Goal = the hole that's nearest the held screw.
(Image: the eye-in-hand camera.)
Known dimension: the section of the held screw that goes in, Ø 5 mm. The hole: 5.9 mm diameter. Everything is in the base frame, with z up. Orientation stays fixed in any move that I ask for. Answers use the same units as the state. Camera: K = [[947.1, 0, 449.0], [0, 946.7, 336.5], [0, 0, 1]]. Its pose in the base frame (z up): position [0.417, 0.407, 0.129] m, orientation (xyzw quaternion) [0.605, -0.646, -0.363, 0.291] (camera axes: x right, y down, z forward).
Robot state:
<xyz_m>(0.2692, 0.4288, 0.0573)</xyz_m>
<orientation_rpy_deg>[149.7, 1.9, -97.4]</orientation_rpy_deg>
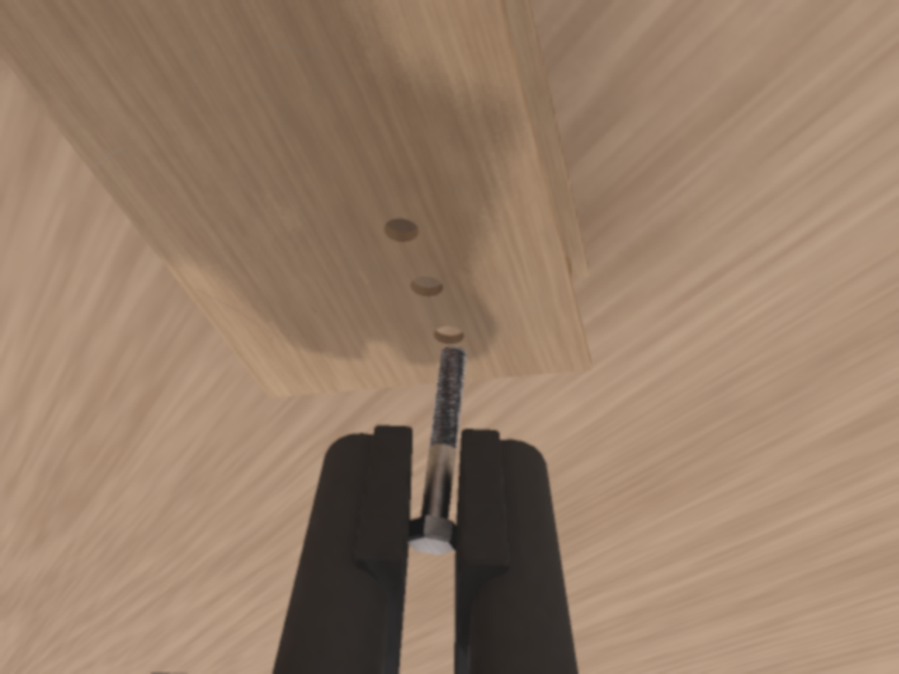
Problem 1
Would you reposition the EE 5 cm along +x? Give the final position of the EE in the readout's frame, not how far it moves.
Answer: (0.3192, 0.4288, 0.0573)
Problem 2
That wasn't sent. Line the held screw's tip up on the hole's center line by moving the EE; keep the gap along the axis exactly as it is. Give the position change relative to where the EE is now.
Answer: (-0.0025, 0.0017, 0.0000)
